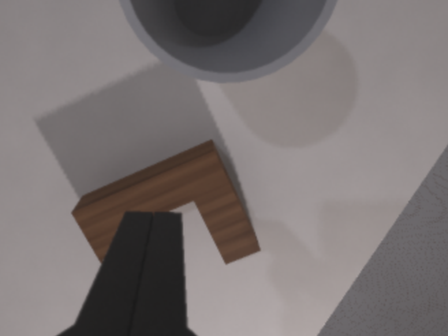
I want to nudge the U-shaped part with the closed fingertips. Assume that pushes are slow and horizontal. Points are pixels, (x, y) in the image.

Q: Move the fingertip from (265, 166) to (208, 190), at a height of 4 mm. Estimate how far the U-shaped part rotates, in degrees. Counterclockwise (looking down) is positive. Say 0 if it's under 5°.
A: 0

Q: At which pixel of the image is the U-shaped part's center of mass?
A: (164, 214)

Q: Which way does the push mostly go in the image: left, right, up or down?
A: left
